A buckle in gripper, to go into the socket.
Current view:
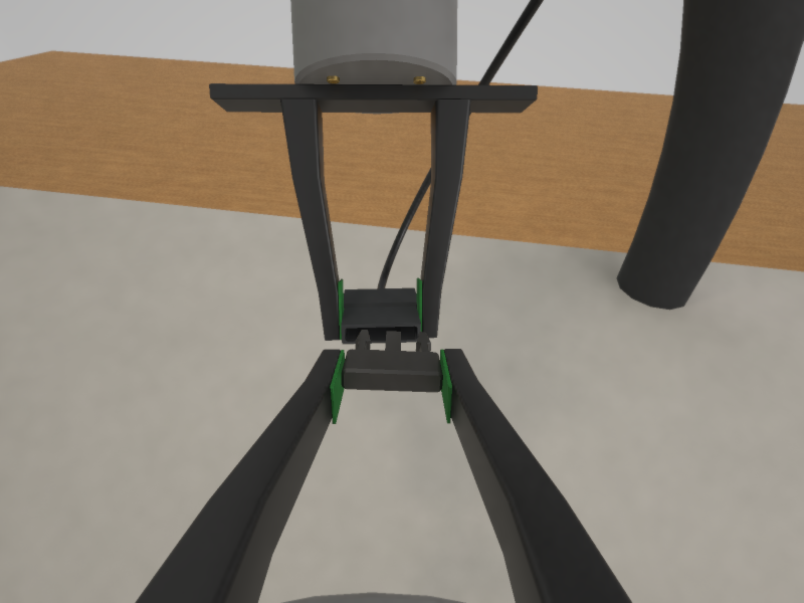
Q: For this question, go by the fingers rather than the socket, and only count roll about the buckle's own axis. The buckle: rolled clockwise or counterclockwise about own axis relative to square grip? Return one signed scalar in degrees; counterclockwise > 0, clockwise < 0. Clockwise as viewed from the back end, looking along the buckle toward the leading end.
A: -3
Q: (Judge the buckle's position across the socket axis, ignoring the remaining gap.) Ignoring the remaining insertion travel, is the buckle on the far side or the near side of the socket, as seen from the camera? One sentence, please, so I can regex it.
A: It is on the near side.
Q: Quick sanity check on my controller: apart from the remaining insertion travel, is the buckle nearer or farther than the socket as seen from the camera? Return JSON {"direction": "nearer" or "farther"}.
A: {"direction": "nearer"}
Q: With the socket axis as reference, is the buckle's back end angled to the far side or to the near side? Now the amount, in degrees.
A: 0°
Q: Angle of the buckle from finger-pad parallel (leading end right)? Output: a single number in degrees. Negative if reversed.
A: 0
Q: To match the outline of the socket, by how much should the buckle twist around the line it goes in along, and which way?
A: Anticlockwise, 3°.
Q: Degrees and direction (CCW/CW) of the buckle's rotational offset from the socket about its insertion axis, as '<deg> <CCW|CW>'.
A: 3 CW
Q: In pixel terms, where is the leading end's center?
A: (393, 336)
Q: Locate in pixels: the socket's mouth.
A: (381, 333)
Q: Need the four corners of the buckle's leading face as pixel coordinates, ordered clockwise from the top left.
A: (361, 329), (426, 332), (425, 343), (360, 340)
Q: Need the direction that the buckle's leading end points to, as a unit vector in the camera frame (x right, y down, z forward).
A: [0.00, -0.32, 0.95]
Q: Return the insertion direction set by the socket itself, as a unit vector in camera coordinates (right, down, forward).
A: [-0.05, -0.32, 0.94]
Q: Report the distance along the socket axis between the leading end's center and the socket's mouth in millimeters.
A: 5.2 mm
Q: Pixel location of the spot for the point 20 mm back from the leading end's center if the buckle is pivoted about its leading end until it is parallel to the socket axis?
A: (395, 357)
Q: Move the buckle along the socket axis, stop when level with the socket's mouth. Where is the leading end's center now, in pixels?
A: (392, 331)
